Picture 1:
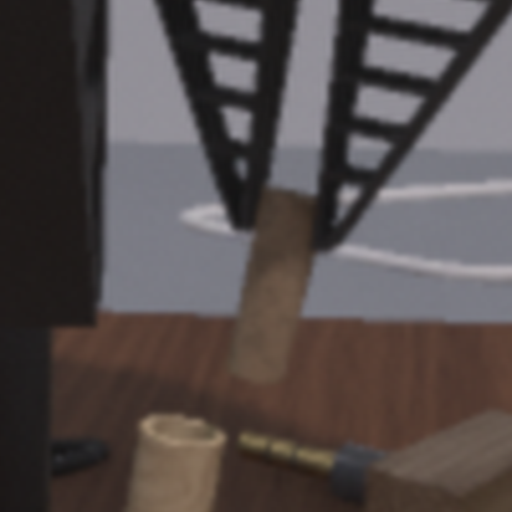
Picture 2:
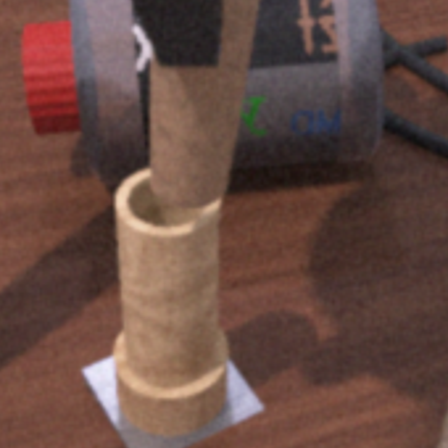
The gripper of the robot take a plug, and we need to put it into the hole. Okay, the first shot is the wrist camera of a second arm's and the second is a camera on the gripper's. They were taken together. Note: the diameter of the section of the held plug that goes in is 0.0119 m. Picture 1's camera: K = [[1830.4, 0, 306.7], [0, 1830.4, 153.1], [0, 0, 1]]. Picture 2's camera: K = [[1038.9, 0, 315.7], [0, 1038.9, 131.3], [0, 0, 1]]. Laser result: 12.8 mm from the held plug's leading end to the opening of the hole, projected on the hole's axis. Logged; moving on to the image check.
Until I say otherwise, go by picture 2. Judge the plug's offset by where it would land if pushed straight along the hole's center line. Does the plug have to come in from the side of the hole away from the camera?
No
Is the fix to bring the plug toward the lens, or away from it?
Away from the lens, 10.7 mm.
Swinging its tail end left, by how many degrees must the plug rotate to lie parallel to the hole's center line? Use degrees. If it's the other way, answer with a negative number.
4
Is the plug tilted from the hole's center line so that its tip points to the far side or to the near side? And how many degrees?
Far side, 2°
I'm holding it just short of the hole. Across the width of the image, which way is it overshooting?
To the right.
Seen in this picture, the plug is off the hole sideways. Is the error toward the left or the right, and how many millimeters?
Toward the right, 3.0 mm
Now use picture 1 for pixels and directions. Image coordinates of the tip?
(254, 375)
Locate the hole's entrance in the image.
(182, 431)
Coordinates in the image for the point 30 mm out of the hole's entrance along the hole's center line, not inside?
(210, 275)
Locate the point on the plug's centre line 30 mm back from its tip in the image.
(291, 217)
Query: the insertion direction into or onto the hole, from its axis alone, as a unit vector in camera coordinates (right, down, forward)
[-0.18, 0.97, 0.16]
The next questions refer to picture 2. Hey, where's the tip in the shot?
(188, 181)
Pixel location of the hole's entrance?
(167, 199)
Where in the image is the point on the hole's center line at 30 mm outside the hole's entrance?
(163, 32)
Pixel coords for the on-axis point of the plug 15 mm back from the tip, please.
(196, 94)
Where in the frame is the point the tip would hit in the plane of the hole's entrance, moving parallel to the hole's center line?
(189, 249)
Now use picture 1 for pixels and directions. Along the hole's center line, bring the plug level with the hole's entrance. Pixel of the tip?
(242, 441)
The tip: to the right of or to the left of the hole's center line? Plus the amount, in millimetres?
Right, 11.1 mm
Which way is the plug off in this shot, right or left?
It's off to the right.
